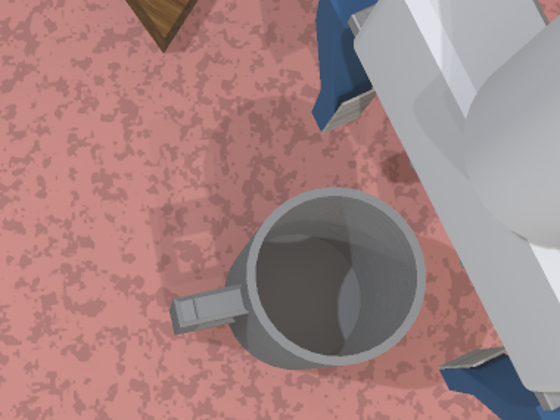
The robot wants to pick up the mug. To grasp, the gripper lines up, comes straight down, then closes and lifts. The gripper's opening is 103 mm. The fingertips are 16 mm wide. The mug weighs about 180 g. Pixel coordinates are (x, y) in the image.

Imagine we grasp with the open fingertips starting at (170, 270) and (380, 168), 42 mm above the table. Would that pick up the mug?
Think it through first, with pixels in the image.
Way in: clear.
The fingers overlap it by 40 mm from their tips.
They meet a corner or a slope.
That's too steep for friction to hold.
Answer: No
